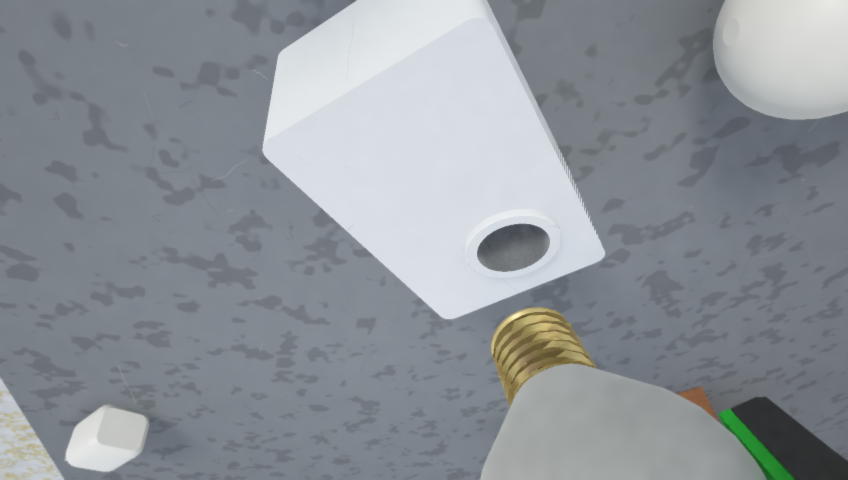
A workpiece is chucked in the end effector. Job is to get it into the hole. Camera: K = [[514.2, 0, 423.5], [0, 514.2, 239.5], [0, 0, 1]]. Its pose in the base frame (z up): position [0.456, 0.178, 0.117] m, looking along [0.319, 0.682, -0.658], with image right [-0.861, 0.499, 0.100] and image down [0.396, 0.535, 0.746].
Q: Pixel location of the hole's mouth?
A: [513, 248]

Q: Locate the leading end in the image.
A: [530, 339]

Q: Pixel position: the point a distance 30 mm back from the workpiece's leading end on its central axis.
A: [591, 467]

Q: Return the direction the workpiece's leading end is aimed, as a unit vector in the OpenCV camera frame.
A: [-0.12, -0.46, 0.88]

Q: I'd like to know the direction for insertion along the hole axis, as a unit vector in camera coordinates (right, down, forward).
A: [-0.10, -0.75, 0.66]

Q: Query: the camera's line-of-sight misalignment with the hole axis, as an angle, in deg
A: 52°

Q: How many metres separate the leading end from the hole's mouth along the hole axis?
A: 0.0304 m

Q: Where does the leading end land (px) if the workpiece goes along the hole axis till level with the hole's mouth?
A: [500, 228]

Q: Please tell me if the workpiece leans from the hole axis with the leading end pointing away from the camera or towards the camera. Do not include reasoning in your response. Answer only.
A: Away

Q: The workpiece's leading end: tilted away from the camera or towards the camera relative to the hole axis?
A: Away

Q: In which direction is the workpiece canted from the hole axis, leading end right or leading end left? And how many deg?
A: Left, 8°

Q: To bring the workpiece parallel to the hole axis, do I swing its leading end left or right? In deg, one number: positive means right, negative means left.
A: 8

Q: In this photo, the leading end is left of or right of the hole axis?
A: Left

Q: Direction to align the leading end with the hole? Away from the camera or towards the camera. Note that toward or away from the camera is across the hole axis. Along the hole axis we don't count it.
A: Away

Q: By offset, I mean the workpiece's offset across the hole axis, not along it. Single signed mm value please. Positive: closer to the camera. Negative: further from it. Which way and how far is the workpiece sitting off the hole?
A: 9.0

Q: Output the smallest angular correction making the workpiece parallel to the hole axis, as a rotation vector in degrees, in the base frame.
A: [-17, 12, 0]

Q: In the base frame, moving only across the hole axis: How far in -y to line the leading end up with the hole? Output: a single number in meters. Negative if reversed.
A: -0.0091

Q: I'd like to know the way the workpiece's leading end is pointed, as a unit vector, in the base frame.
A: [0.20, 0.29, -0.94]
